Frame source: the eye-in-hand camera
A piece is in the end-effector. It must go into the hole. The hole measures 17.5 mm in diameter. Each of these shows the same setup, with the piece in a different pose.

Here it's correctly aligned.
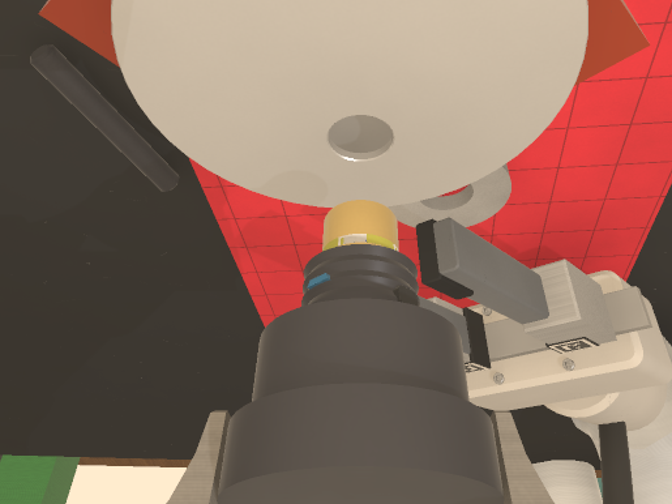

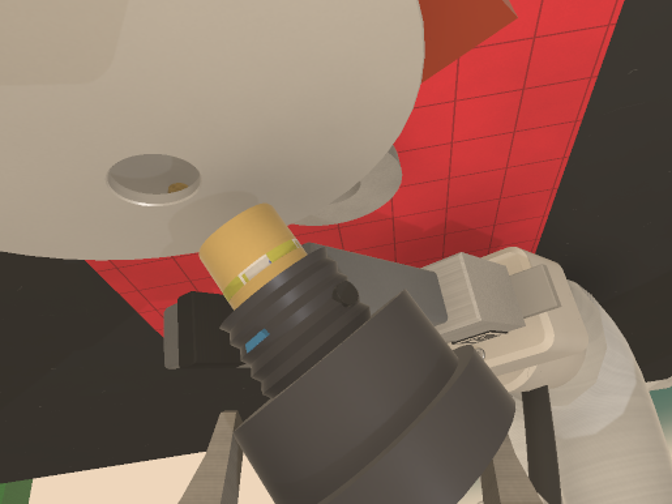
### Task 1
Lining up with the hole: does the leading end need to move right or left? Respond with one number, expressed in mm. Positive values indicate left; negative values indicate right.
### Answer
+16

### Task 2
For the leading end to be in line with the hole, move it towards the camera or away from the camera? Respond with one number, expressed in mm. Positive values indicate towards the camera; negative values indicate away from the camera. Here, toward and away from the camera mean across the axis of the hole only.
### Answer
+3

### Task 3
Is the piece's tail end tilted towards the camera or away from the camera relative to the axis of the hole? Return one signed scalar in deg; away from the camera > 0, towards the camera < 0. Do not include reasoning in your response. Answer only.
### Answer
+11
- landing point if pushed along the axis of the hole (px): x=234, y=190

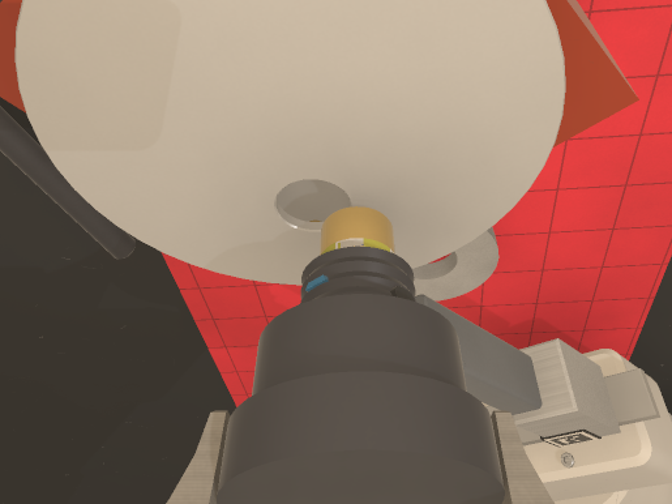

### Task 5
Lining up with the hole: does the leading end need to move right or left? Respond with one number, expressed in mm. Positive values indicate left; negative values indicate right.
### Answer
+11

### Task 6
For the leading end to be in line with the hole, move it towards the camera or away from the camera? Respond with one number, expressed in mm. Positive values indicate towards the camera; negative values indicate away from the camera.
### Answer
+5

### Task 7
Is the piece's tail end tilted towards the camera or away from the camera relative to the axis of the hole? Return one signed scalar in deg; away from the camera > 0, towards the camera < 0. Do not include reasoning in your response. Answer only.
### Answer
+1
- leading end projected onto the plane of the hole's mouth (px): x=357, y=223

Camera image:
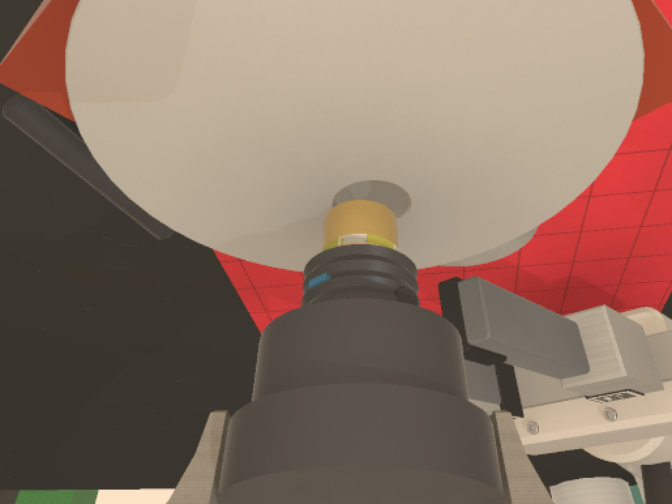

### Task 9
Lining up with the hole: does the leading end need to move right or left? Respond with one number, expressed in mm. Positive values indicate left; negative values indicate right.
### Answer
-3

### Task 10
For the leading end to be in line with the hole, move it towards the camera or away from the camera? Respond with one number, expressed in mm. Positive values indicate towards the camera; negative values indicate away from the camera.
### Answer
+5

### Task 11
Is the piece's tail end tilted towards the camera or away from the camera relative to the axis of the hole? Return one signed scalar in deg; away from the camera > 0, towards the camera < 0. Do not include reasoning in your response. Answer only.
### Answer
0
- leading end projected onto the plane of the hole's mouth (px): x=360, y=217

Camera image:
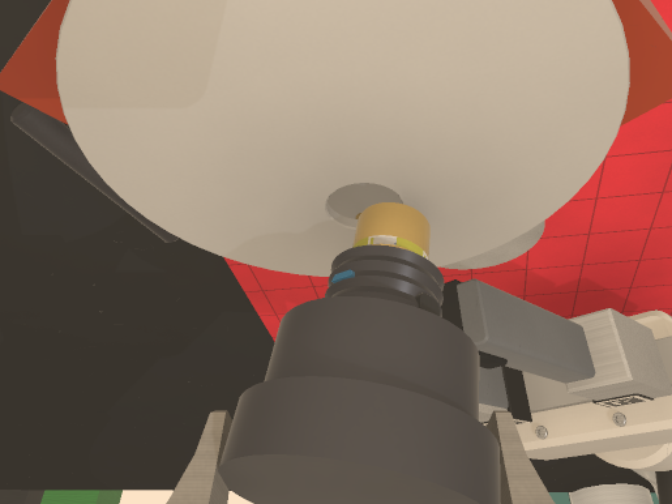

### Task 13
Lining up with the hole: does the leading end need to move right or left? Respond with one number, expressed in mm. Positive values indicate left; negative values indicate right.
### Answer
+7

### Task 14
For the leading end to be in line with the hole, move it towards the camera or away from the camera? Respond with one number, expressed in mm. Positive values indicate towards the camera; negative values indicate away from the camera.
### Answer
+5

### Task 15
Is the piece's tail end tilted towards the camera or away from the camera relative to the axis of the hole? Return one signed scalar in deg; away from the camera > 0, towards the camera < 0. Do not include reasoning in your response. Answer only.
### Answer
-1
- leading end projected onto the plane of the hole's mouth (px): x=394, y=218
